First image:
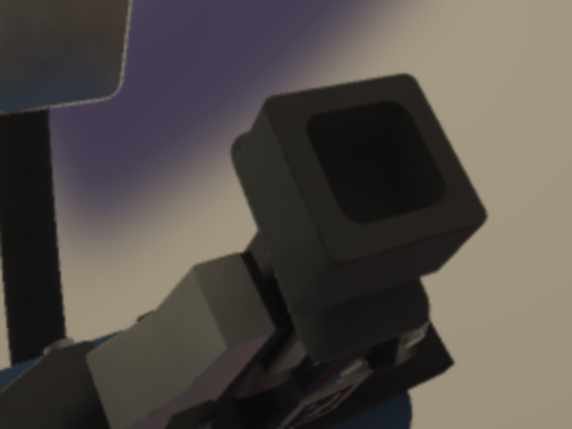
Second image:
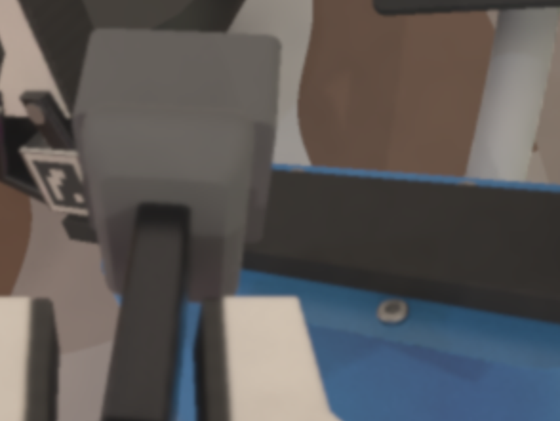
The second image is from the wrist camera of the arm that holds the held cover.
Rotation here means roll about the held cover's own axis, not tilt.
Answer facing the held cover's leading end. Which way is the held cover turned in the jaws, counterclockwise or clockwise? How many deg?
Clockwise, 4°
